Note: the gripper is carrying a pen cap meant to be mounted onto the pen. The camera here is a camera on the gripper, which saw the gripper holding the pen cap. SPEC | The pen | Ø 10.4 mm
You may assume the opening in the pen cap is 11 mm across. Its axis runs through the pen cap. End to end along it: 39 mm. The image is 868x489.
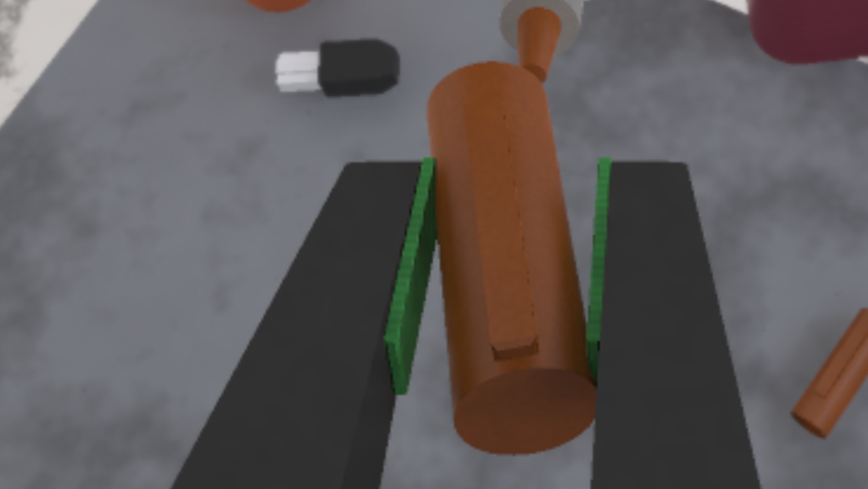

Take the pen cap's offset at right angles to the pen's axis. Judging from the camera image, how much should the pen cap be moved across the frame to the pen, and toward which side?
4.5 mm toward the right
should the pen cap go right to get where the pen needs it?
yes
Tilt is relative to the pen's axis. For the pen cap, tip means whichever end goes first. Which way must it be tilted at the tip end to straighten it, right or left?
right
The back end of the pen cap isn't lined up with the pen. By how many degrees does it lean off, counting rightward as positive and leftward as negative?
+12°
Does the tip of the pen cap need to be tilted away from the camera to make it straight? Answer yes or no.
yes
